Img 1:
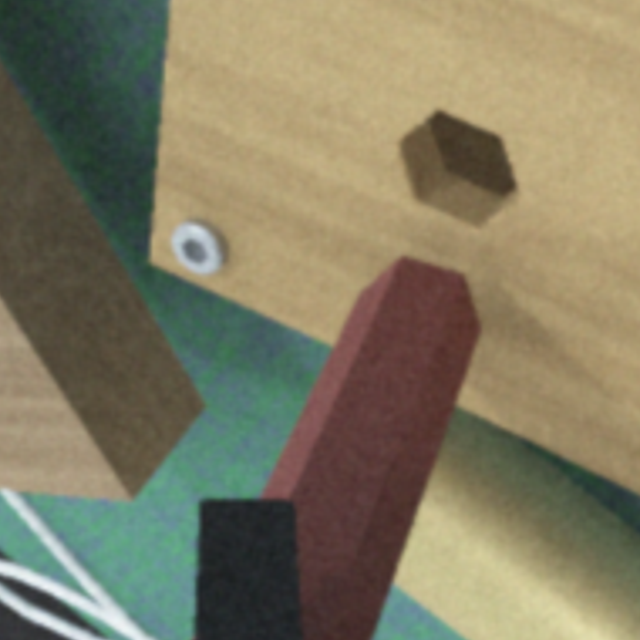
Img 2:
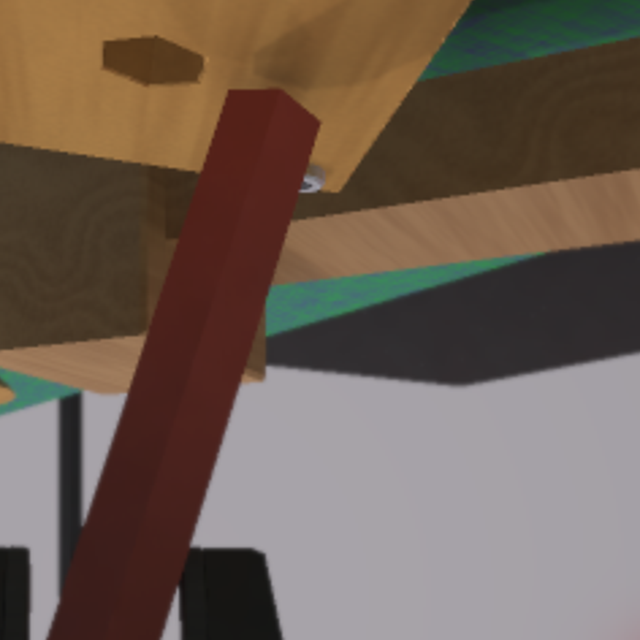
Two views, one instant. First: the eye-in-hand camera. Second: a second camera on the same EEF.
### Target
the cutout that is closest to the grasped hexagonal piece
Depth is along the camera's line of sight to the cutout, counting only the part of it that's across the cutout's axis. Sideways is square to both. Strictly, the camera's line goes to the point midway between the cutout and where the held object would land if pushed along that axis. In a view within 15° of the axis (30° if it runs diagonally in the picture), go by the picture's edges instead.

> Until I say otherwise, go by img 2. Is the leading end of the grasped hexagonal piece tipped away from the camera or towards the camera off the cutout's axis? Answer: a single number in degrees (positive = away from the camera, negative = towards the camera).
13
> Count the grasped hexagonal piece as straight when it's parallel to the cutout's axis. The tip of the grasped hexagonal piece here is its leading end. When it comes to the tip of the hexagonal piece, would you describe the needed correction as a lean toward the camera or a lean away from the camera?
Toward
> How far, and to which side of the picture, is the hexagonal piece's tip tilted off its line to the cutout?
10° to the right
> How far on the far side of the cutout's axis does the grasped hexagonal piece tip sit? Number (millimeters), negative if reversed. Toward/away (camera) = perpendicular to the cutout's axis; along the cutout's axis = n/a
0
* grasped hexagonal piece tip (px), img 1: (420,311)
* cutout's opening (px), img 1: (457,171)
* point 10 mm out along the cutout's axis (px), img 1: (400,236)
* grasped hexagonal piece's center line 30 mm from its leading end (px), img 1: (330,526)
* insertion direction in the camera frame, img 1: [0.48, -0.68, 0.56]
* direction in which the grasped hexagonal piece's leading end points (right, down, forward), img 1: [0.25, -0.64, 0.73]
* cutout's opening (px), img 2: (152,63)
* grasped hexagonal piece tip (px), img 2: (269,122)
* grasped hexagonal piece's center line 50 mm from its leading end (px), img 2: (105,633)
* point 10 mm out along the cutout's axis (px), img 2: (138,171)
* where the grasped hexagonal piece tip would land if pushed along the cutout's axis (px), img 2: (274,77)
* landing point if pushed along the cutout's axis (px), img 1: (443,283)
